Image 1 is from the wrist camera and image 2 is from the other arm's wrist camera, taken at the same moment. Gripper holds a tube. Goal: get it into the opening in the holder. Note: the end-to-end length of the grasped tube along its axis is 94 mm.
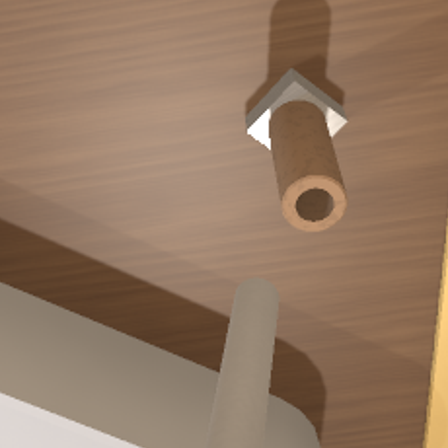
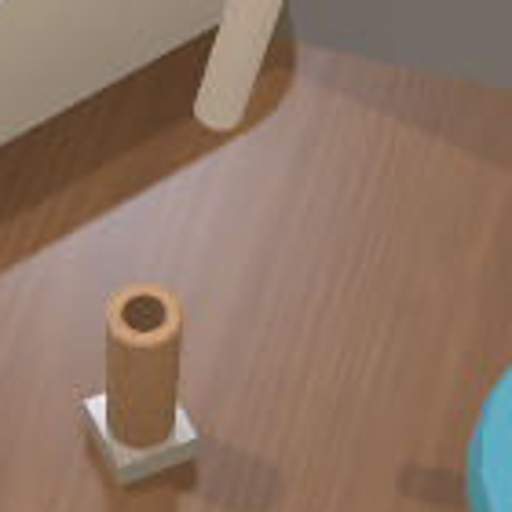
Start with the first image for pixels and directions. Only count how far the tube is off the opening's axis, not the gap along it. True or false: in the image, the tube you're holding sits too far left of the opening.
True
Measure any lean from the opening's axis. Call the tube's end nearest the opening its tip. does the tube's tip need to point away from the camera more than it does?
no
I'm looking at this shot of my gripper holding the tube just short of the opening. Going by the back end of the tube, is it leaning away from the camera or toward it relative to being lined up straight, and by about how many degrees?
Toward the camera, 9.6°
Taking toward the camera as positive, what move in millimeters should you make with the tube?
-6 mm
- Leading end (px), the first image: [257, 297]
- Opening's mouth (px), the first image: [314, 205]
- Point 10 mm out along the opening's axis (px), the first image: [321, 237]
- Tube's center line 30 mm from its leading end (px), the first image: [238, 415]
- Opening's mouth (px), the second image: [144, 313]
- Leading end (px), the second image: [217, 111]
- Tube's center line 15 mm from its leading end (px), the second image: [247, 23]
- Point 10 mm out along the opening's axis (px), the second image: [145, 272]
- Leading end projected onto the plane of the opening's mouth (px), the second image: [205, 261]
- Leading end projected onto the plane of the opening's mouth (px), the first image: [243, 184]
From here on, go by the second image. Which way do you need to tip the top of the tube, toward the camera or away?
toward
